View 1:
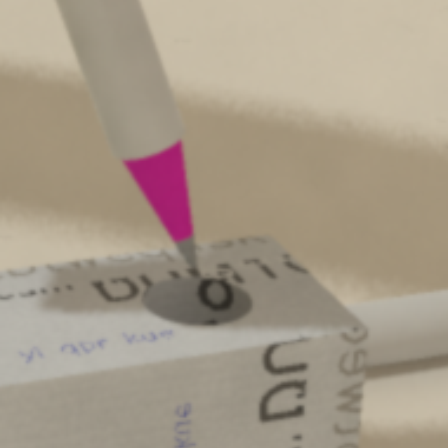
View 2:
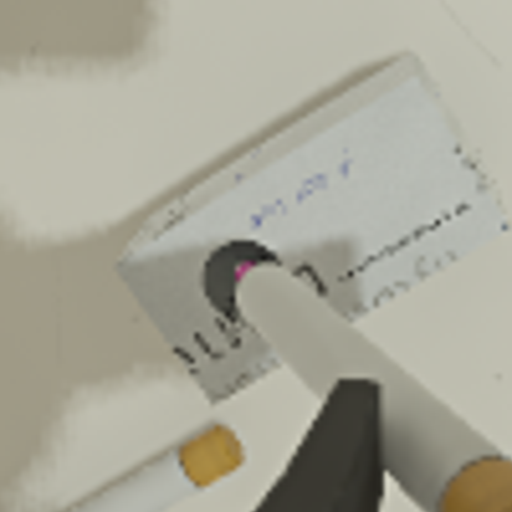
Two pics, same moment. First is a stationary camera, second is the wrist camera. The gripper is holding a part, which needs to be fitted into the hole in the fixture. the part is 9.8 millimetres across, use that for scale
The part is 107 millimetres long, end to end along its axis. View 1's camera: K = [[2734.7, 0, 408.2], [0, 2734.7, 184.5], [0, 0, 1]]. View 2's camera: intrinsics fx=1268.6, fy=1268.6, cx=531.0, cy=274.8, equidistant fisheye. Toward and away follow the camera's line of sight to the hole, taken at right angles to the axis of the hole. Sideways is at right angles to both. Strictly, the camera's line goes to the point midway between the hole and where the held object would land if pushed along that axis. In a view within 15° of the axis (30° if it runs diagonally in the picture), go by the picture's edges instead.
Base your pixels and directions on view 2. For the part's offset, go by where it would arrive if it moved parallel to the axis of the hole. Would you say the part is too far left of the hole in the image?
Yes
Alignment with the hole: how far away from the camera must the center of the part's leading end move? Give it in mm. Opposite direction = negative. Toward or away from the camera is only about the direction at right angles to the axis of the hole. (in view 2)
4.5
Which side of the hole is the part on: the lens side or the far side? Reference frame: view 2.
the lens side
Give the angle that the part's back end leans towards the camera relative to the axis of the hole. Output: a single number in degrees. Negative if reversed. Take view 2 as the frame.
11
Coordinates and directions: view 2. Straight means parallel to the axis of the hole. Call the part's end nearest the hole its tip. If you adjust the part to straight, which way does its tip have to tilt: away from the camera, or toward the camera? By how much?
Toward the camera, 11 degrees
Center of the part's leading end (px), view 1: (193, 266)
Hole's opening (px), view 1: (197, 300)
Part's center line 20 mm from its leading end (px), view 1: (144, 128)
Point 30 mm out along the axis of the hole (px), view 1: (210, 87)
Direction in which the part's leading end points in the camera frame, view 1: [0.28, 0.88, 0.39]
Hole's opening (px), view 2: (243, 281)
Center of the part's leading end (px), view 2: (238, 266)
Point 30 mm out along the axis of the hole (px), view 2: (220, 343)
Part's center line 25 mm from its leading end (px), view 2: (279, 306)
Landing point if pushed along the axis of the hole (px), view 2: (243, 253)
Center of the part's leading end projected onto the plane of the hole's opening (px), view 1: (191, 316)
